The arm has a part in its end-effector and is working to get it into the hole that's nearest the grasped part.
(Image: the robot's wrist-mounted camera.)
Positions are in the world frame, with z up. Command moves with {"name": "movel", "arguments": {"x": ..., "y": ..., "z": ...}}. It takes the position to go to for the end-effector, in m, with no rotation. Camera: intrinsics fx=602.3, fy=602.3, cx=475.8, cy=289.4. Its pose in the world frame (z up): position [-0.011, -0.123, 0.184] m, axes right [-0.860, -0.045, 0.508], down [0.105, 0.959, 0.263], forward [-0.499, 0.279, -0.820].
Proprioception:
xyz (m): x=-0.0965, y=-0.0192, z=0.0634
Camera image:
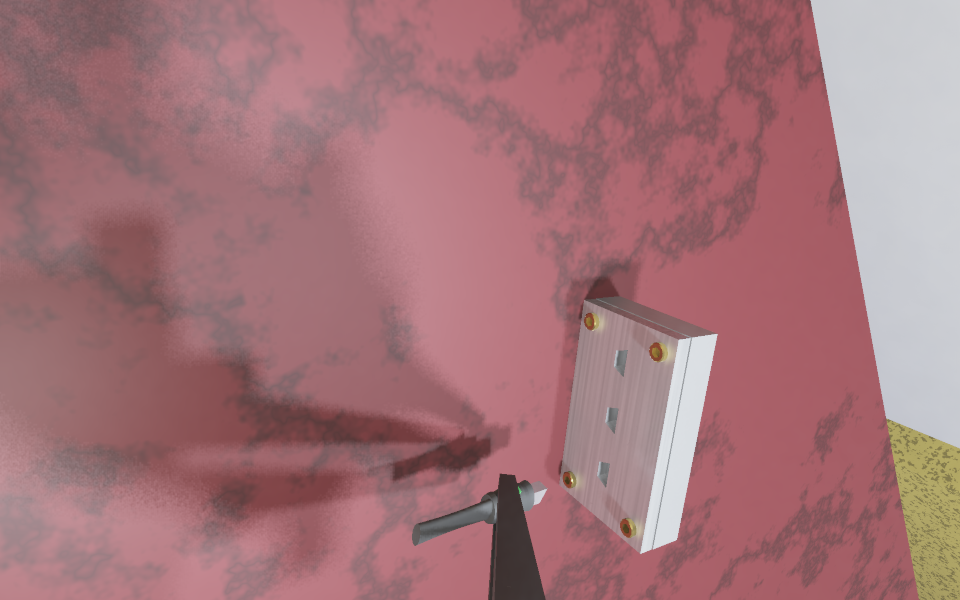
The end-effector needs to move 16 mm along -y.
{"name": "movel", "arguments": {"x": -0.0965, "y": -0.0352, "z": 0.0634}}

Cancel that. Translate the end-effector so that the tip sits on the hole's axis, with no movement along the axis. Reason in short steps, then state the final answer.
Now at x=-0.0965, y=-0.0192, z=0.0634
Move by x=0.0001, y=0.0023, z=-0.0027
x: -0.0965 + 0.0001 = -0.0964
y: -0.0192 + 0.0023 = -0.0169
z: 0.0634 - 0.0027 = 0.0607
Answer: {"name": "movel", "arguments": {"x": -0.0964, "y": -0.0169, "z": 0.0607}}
